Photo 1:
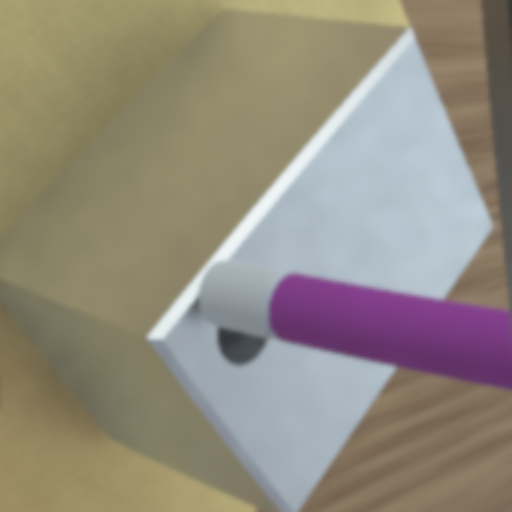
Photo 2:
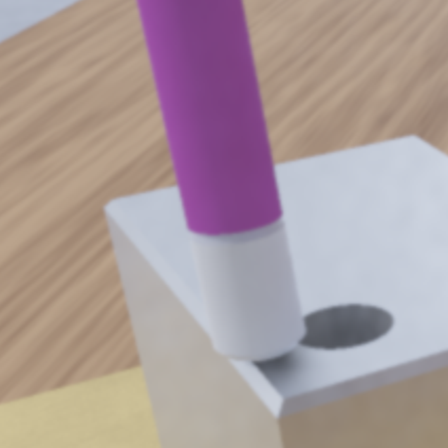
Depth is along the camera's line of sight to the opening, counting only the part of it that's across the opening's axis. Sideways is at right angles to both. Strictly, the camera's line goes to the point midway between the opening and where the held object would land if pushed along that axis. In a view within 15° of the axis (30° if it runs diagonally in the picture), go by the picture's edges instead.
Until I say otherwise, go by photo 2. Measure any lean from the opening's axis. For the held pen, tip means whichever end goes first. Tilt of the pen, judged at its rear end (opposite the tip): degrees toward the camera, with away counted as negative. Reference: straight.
-4.5°
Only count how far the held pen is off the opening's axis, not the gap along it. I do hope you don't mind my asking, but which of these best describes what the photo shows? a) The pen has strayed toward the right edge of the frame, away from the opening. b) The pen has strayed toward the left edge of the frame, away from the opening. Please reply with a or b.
b
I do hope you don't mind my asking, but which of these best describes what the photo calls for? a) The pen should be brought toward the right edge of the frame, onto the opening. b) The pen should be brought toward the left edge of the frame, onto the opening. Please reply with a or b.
a
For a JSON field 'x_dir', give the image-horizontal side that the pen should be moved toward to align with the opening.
right
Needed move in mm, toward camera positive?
-3.3 mm
